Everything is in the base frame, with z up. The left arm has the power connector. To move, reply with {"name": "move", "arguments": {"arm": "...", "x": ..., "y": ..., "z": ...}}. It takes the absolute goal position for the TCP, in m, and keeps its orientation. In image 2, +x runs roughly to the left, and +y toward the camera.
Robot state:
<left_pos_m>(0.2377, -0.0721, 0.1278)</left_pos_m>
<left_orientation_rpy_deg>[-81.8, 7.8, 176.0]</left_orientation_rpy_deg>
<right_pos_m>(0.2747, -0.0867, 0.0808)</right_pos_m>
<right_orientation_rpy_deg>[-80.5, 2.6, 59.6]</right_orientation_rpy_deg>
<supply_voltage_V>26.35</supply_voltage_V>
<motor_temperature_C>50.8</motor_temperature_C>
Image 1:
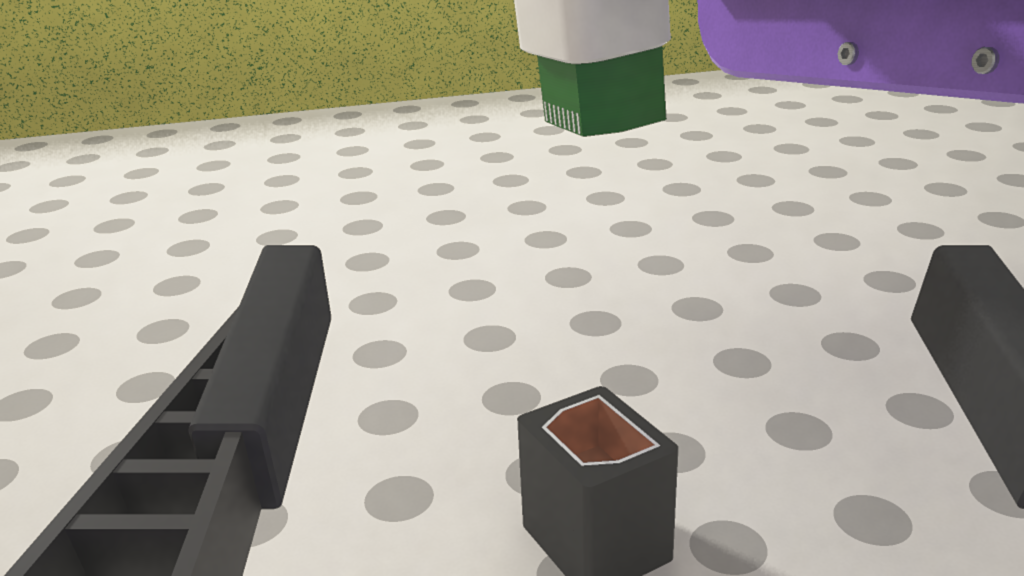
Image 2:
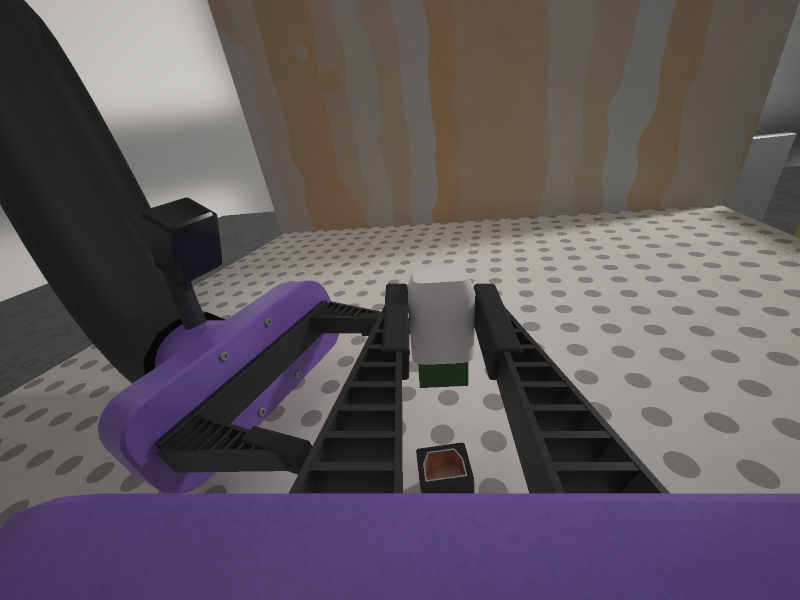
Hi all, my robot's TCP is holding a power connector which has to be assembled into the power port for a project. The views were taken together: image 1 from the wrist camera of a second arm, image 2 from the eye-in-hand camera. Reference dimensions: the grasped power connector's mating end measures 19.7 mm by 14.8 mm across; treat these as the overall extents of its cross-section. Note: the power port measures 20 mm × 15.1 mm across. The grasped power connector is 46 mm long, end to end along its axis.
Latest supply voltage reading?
26.35 V

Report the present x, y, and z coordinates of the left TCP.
(0.2377, -0.0721, 0.1278)

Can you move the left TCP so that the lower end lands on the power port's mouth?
{"name": "move", "arguments": {"arm": "left", "x": 0.2411, "y": -0.0757, "z": 0.0639}}
